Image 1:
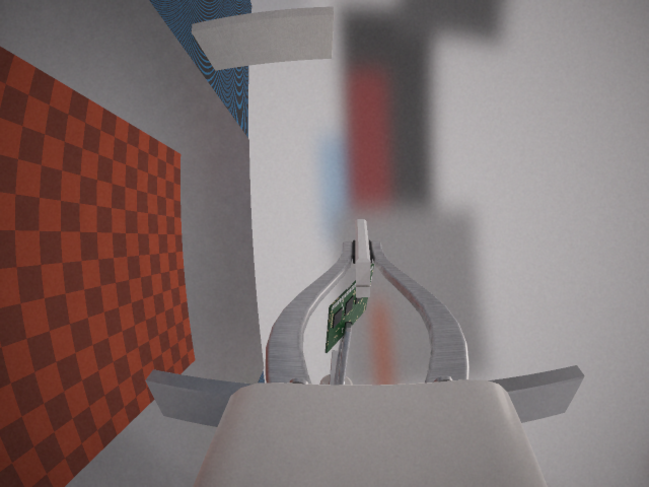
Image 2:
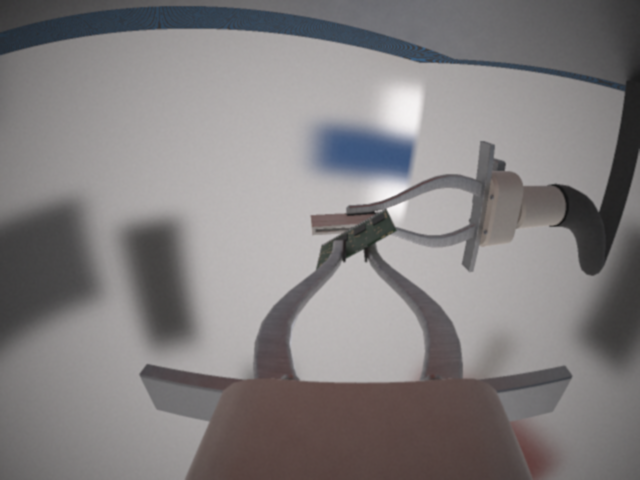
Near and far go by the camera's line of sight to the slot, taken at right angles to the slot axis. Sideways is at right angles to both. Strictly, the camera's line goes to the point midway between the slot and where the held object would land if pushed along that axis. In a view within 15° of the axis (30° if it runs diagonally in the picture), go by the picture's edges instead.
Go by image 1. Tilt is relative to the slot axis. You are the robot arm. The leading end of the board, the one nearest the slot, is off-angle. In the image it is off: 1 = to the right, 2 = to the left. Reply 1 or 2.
1

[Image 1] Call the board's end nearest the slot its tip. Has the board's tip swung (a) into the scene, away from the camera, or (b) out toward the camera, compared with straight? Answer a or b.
b

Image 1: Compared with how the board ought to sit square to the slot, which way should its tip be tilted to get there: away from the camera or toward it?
Away from the camera

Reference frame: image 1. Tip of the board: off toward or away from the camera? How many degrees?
Toward, 8°

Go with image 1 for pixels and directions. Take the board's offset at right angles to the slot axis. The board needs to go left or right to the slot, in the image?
Right
